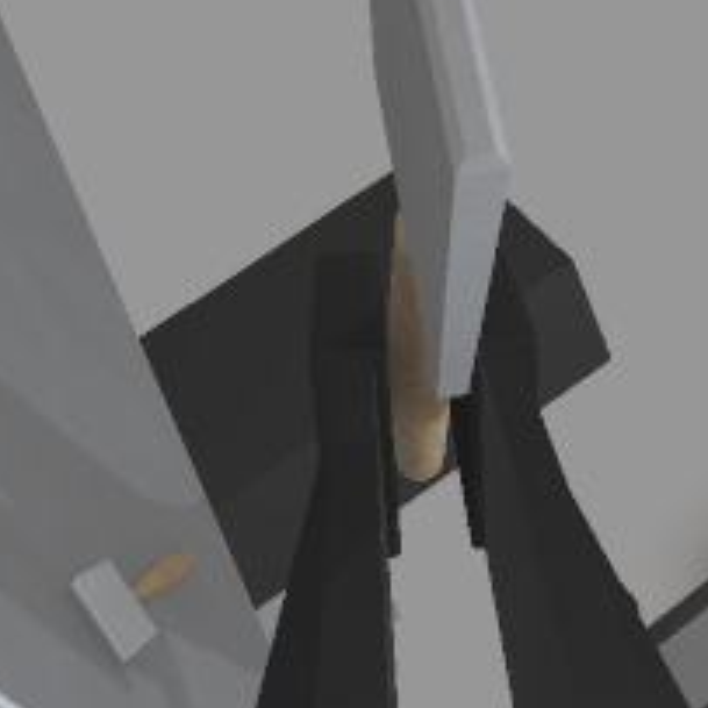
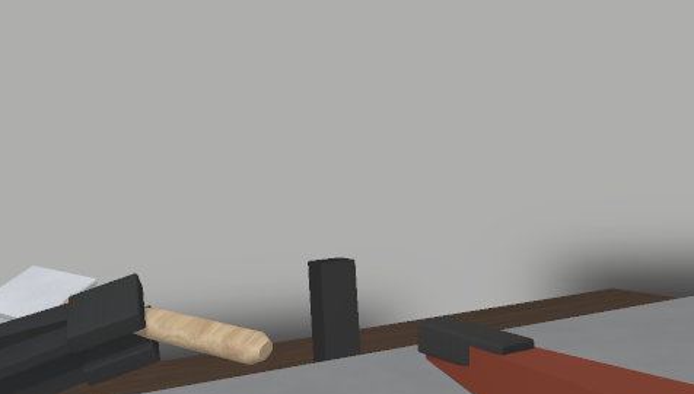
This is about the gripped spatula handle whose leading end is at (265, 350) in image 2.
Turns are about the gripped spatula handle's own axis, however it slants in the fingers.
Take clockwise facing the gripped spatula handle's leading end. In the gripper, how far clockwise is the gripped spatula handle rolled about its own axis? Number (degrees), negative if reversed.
6
